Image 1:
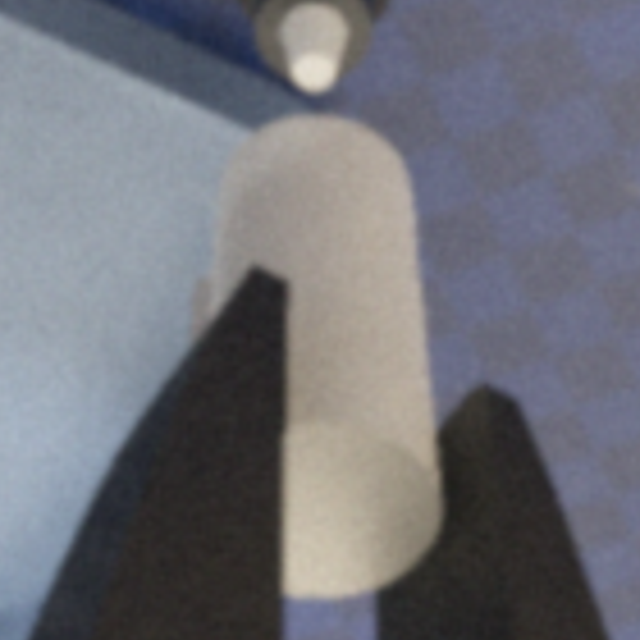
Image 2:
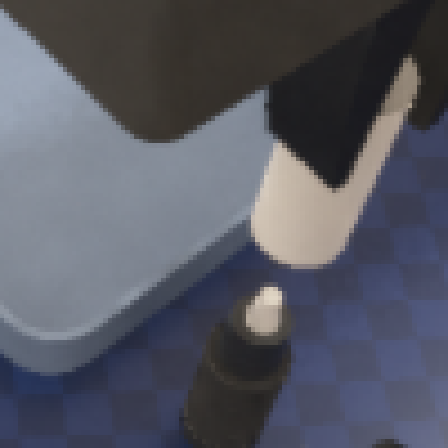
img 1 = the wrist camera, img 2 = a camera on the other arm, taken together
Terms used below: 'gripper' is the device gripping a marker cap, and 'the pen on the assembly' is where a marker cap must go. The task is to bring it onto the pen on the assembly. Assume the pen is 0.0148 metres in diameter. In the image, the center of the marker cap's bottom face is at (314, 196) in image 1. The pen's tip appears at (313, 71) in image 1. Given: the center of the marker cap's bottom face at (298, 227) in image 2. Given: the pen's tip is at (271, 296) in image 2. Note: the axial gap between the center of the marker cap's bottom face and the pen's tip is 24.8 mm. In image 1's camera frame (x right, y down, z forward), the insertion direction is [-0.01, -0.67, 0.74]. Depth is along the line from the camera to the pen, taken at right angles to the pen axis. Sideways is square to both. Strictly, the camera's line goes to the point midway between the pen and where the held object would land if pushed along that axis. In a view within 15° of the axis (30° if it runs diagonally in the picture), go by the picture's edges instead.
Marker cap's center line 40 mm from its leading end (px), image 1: (319, 472)
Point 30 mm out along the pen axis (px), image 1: (313, 225)
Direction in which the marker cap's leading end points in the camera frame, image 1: [-0.02, -0.67, 0.74]
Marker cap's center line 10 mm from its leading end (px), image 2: (311, 197)
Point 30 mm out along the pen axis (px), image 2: (305, 211)
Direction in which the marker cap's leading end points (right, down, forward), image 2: [-0.04, 0.49, 0.87]
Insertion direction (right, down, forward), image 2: [-0.04, 0.50, 0.87]
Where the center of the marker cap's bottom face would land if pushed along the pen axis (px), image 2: (271, 296)
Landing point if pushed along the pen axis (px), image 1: (314, 72)
